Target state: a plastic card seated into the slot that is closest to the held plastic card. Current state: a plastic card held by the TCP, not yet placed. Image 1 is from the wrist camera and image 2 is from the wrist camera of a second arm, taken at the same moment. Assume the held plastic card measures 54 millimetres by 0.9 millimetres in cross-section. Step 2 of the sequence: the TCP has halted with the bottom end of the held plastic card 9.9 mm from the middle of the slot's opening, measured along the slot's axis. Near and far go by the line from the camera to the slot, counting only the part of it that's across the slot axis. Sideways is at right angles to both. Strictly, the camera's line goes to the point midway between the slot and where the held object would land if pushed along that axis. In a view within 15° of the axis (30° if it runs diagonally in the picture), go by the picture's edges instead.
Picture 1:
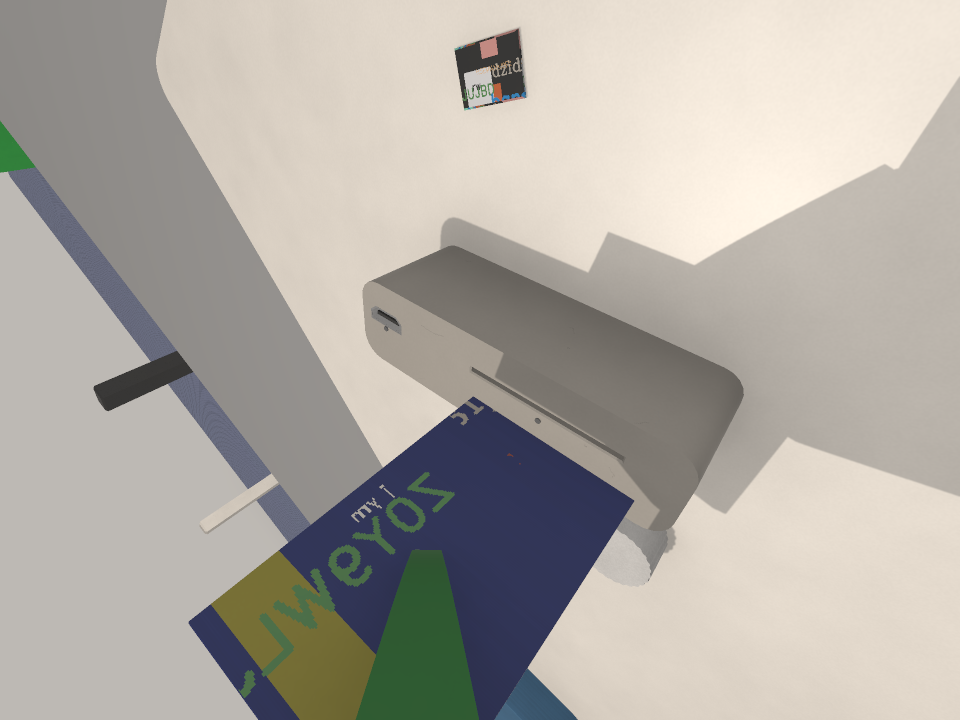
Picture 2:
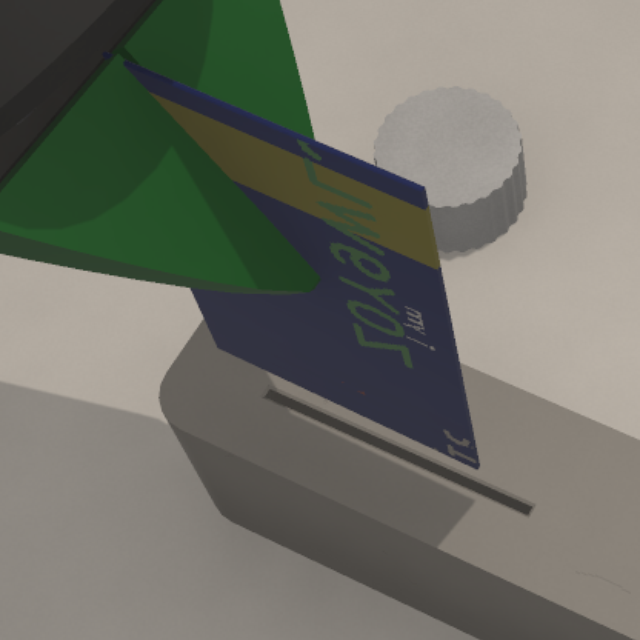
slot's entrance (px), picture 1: [540, 410]
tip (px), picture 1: [546, 444]
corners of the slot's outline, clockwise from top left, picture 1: [472, 368], [621, 456], [620, 461], [471, 372]
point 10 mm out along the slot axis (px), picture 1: [521, 428]
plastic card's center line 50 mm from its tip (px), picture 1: [423, 576]
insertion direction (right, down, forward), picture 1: [0.62, -0.45, 0.64]
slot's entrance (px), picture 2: [395, 449]
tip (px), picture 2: [346, 406]
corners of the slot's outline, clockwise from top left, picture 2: [271, 388], [529, 504], [525, 513], [266, 396]
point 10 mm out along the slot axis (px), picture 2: [388, 425]
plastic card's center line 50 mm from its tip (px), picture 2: [295, 257]
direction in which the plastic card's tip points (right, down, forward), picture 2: [0.02, 0.49, 0.87]
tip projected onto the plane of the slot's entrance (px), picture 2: [354, 430]
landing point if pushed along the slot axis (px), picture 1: [564, 425]
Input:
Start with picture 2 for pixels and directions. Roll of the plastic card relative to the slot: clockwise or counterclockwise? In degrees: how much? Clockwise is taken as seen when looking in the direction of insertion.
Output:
clockwise, 1°
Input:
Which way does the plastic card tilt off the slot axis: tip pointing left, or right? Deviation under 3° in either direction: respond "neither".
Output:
neither
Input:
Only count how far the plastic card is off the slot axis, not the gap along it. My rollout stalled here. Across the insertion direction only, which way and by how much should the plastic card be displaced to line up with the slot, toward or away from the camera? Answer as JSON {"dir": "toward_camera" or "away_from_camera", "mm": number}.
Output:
{"dir": "toward_camera", "mm": 6.3}
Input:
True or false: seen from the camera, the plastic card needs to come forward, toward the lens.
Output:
True
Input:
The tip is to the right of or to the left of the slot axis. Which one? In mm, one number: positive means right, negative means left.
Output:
-5.9
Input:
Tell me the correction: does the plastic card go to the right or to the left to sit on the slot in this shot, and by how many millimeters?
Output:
To the right, 5.9 millimeters
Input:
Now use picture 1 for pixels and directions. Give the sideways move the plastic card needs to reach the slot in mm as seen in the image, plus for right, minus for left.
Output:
-8.1 mm
